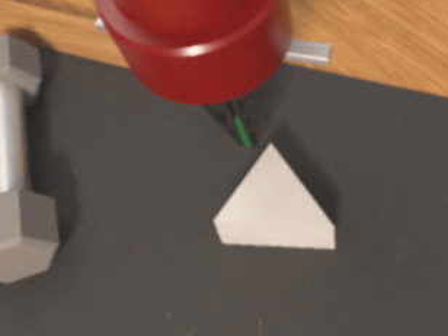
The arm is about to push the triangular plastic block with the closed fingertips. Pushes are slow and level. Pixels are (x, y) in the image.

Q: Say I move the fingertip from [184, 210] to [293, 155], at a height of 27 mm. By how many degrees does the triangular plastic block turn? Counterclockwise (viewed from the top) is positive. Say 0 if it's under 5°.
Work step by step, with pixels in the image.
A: In the image, it goes mostly right.
The center of mass is at [275, 207]. Projected to the push's height, it's at [273, 199].
The push's line passes above the center of mass.
Pushing right, above the center of mass, turns it clockwise.
Answer: -24
